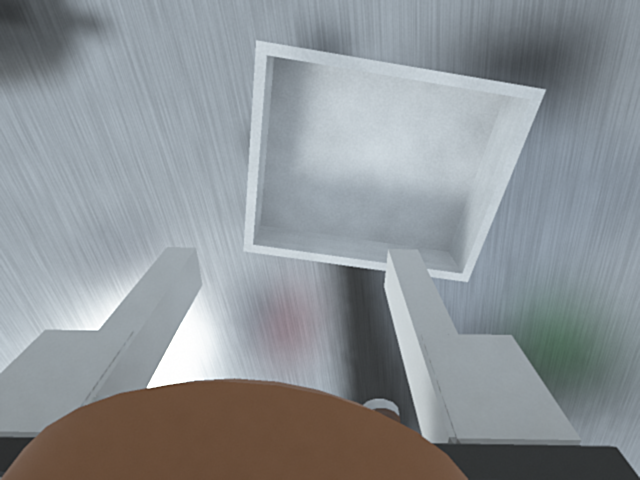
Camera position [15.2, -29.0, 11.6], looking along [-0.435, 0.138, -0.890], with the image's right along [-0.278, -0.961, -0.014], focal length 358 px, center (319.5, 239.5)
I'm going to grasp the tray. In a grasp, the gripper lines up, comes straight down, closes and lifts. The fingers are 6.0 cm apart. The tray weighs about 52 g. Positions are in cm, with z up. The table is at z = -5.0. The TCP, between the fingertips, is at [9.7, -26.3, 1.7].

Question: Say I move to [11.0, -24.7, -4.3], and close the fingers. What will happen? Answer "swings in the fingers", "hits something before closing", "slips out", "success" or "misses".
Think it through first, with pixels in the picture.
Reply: Open fingertips: [196, 181] and [326, 182]
Their height above the table: 0.7 cm
Way in: clear.
The fingers overlap it by 1.7 cm from their tips.
Width at the pads: 0.5 cm
Once gripped, the pads press on it head-on.
Weight: about 52 g
Center of mass: [373, 168], 5.3 cm horizontally from the middle of where it's gripped
The pads can hold that.
Answer: success
